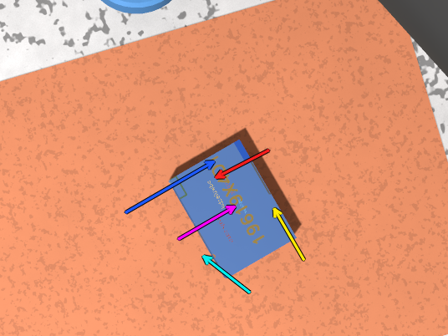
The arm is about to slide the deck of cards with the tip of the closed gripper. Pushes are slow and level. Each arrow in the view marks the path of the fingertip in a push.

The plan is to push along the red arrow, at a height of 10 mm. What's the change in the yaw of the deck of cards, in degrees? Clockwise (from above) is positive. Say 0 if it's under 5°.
-33
